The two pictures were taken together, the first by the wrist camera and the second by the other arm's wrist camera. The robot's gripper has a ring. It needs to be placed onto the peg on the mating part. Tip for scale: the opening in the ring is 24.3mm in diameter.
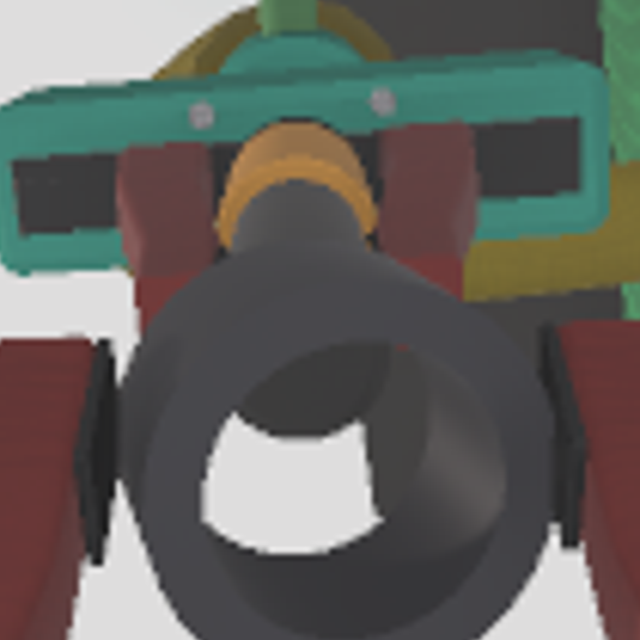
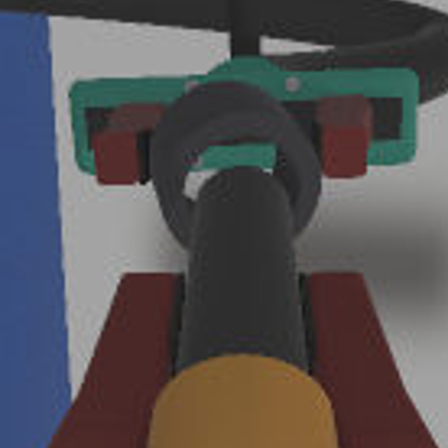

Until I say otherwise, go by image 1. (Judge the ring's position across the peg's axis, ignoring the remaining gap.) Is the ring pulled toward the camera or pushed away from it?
pushed
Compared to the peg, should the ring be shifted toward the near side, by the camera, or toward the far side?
Toward the near side, 3 mm.
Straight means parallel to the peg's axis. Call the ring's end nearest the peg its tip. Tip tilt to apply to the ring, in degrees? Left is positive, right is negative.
-13°
